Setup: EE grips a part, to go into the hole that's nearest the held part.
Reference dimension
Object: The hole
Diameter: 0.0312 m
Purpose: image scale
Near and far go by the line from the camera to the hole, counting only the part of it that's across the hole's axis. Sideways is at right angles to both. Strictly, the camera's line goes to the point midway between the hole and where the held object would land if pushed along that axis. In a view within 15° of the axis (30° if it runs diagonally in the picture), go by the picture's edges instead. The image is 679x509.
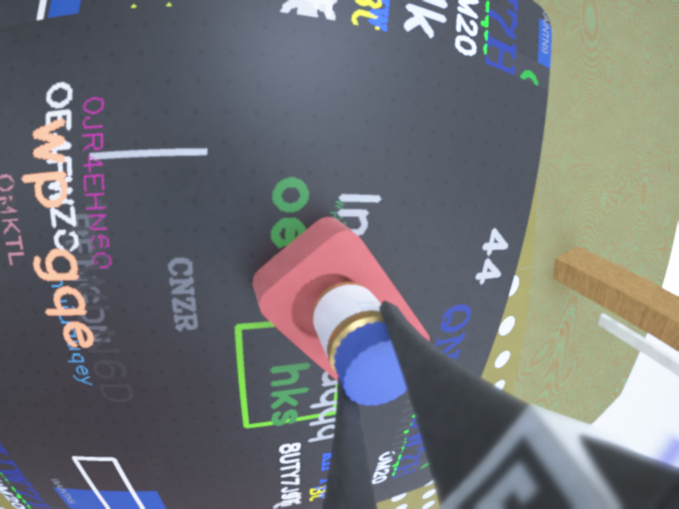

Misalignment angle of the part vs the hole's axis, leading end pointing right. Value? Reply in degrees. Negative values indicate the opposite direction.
2.8

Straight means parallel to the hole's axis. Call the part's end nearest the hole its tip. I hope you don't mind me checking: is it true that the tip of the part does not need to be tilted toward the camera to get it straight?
No

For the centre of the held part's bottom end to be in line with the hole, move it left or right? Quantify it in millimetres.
Left, 5 mm

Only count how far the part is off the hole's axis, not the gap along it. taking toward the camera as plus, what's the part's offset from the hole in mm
-3 mm

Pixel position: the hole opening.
(327, 308)

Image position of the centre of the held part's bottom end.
(342, 310)

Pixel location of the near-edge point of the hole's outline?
(309, 282)

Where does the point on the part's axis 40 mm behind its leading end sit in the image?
(376, 364)

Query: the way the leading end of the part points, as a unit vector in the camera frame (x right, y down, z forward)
[-0.27, -0.31, 0.91]

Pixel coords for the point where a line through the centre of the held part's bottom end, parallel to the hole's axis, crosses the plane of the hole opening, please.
(340, 306)
